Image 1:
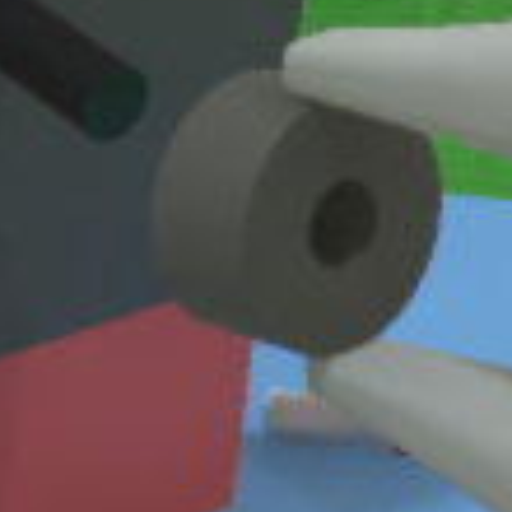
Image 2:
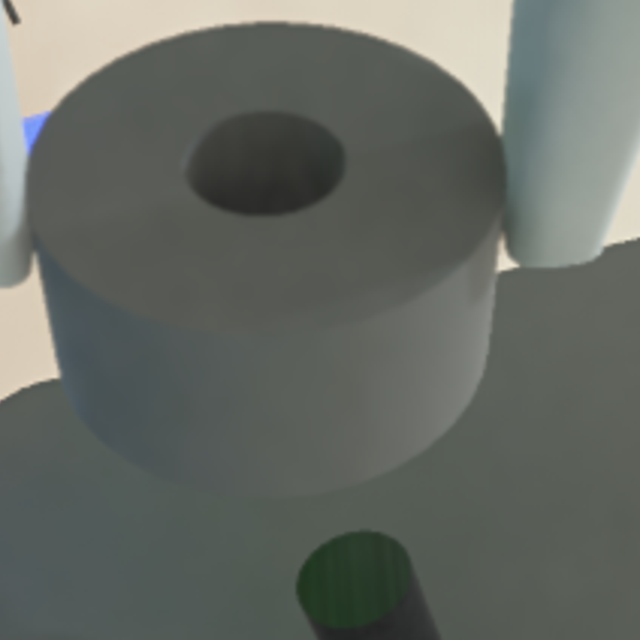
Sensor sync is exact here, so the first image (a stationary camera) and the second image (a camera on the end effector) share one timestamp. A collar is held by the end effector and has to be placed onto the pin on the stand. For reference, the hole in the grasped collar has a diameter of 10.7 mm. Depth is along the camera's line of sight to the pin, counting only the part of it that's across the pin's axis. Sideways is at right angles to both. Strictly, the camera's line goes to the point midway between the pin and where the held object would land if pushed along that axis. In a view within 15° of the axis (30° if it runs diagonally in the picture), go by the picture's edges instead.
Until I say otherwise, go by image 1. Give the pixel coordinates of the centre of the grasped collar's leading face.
(249, 199)

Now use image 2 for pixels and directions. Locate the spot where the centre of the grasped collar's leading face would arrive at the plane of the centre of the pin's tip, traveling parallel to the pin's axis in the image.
(368, 561)

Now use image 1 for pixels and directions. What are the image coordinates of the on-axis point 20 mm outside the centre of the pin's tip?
(216, 176)

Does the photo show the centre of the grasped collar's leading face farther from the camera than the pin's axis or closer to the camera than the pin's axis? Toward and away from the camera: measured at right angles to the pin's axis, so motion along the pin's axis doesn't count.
closer

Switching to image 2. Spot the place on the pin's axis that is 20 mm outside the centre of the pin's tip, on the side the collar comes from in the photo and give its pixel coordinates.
(284, 421)

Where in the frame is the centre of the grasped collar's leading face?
(271, 330)

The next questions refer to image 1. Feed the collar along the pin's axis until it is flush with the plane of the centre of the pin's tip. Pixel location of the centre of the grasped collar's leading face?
(107, 98)

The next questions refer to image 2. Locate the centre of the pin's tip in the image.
(353, 578)

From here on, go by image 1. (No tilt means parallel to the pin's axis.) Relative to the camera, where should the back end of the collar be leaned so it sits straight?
Away from the camera

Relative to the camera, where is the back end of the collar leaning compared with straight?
Toward the camera

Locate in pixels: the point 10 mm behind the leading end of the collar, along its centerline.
(308, 215)

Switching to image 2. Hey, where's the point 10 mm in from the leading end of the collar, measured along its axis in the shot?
(267, 228)

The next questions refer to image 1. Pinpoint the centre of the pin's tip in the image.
(115, 105)

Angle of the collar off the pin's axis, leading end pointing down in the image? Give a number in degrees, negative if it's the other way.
14

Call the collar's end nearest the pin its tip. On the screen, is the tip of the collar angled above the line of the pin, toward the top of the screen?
No

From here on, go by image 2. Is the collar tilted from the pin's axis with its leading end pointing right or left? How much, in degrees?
14° left
